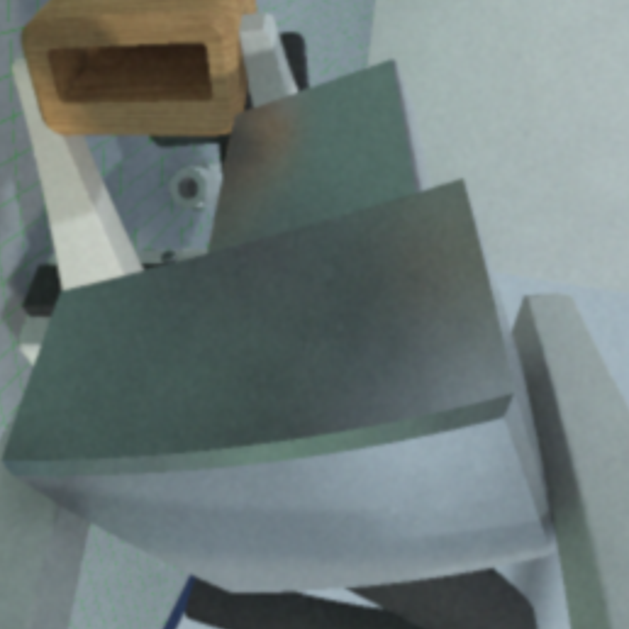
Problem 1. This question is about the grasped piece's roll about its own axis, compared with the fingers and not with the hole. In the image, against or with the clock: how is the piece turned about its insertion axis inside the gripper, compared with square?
against the clock

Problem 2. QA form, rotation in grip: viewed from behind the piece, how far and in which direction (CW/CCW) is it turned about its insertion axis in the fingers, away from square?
22° CCW

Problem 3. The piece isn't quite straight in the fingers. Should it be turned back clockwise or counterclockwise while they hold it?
It should be turned back clockwise, 22 degrees.

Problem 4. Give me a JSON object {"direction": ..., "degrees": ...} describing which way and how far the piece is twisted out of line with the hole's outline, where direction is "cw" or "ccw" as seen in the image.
{"direction": "ccw", "degrees": 22}

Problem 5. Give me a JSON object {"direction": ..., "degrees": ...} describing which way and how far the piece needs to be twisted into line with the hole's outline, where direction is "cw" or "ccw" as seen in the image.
{"direction": "cw", "degrees": 22}

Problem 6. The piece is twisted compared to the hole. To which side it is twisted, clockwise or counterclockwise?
Counterclockwise

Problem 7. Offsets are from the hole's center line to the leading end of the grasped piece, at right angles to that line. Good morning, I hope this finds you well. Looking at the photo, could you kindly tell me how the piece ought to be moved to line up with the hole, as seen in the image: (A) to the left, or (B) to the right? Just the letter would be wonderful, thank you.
A

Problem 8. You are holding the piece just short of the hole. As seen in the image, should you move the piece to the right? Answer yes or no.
No
